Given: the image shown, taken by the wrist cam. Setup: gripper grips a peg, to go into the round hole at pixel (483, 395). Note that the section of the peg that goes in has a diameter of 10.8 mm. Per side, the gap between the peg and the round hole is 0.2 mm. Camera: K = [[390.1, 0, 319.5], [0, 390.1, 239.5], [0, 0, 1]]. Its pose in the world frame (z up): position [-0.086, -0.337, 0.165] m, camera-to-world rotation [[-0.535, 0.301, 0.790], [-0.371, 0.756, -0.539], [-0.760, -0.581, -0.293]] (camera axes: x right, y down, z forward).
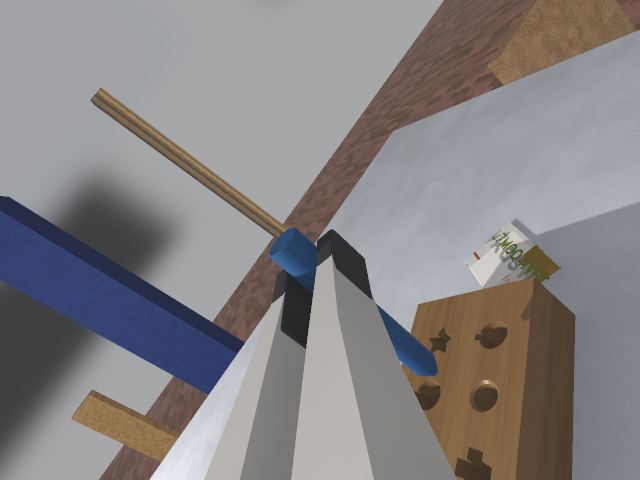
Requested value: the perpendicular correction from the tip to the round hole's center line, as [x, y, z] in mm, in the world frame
[-10.2, 1.1, 0.0]
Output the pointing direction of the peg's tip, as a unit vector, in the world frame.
[0.09, 0.03, -1.00]
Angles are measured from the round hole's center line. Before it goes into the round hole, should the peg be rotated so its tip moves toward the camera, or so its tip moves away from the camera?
It should be rotated so its tip moves toward the camera.
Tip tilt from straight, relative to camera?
4° away from the camera.
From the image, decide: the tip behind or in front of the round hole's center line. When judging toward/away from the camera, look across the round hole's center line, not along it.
Behind
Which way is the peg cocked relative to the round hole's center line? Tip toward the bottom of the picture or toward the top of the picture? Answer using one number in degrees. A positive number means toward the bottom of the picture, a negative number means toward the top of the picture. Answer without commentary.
4
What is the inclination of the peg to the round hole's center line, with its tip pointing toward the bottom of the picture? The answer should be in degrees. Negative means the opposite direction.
4
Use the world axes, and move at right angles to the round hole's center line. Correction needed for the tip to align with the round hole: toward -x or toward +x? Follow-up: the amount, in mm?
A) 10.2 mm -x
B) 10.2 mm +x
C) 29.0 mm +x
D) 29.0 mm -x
A
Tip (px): (433, 371)
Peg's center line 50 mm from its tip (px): (352, 302)
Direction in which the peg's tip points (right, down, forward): [0.70, 0.63, 0.35]
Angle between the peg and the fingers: 90°
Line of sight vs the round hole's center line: 43°
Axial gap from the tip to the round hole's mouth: 18.6 mm
